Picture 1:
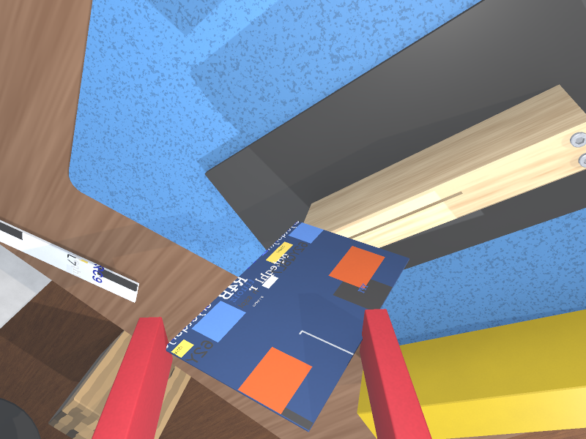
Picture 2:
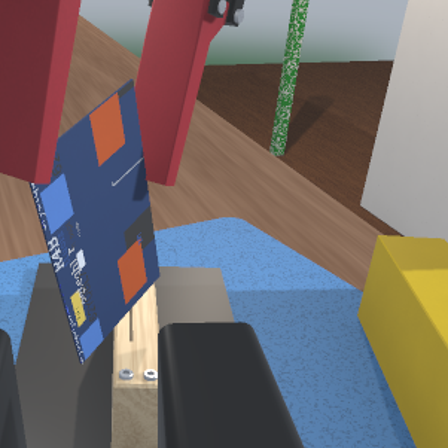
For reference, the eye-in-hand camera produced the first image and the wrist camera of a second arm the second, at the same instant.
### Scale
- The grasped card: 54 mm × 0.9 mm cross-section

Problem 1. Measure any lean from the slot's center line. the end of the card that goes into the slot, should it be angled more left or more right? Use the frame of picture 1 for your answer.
left
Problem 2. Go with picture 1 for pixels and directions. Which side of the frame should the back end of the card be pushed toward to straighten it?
Right
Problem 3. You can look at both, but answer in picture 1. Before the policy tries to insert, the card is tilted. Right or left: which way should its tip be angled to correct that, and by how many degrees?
Left, 17 degrees
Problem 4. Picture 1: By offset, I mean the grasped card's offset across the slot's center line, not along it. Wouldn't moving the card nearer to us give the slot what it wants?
Yes
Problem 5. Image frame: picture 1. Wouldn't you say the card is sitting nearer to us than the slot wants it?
No
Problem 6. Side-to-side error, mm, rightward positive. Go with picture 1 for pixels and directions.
-20.1 mm
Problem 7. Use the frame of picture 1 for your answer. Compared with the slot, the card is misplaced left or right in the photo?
Left
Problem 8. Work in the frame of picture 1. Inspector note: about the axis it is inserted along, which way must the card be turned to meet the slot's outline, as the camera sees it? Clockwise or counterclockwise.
counterclockwise
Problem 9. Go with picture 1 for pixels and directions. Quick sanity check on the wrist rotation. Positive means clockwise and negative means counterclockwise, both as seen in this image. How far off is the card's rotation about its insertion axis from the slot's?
36°
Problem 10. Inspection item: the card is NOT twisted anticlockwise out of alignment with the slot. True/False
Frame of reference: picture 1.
True
